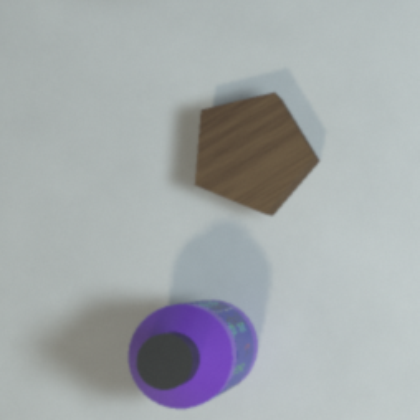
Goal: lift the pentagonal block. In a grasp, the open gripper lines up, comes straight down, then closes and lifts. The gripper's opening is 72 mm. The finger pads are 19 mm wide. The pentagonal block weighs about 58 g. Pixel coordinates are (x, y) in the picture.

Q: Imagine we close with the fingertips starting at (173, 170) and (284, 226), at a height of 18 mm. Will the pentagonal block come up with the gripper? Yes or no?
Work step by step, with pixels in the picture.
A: Way in: clear.
The fingers overlap it by 13 mm from their tips.
Width at the pads: 47 mm
Once gripped, the pads press on it about 20° from head-on.
Weight: about 58 g
Center of mass: (254, 153), 27 mm horizontally from the middle of where it's gripped
The pads can hold that.
Answer: Yes
